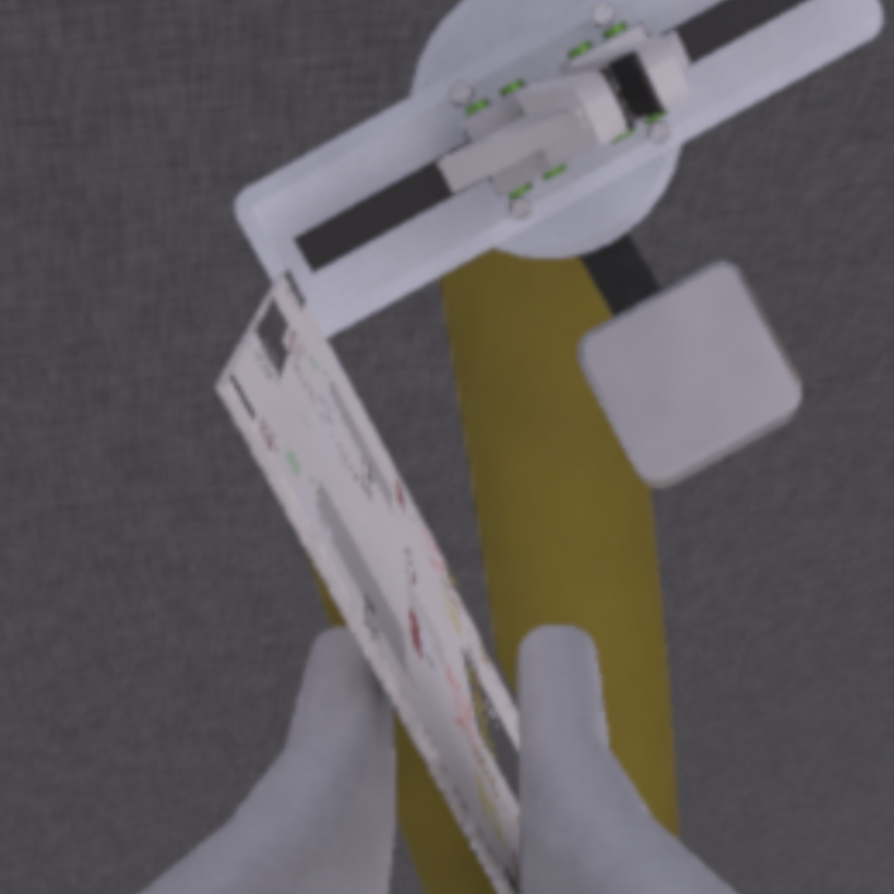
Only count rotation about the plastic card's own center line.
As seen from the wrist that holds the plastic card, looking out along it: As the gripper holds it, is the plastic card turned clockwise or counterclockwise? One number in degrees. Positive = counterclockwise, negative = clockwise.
26
